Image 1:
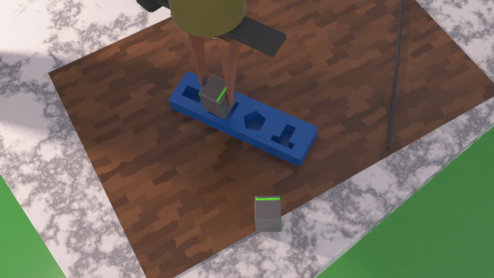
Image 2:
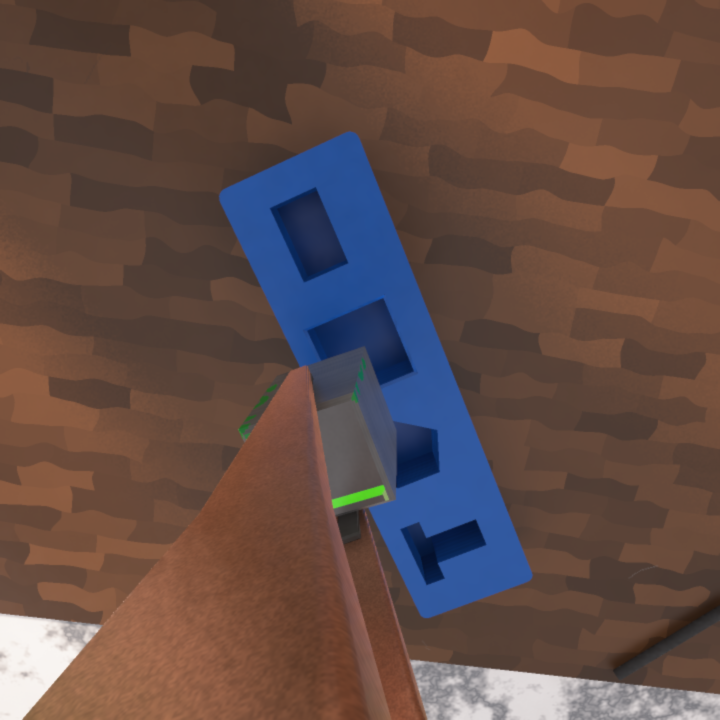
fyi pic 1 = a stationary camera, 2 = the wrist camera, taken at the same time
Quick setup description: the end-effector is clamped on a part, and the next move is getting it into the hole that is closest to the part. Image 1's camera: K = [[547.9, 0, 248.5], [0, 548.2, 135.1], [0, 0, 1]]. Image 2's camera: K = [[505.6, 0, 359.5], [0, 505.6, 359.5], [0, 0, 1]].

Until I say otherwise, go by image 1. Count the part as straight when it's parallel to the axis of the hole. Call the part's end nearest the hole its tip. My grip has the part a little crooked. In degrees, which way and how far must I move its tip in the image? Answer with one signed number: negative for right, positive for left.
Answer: 4°

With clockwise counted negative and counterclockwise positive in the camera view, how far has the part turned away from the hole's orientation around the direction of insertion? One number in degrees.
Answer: -3°

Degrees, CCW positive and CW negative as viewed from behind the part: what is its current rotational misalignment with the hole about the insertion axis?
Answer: -3°

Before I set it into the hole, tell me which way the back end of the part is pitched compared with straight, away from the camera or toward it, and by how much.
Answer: Toward the camera by 3°

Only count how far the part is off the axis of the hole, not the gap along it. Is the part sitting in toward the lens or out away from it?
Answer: in

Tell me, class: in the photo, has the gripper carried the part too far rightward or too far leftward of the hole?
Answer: It has carried it too far leftward.

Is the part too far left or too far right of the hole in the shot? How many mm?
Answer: Left, 2.0 mm
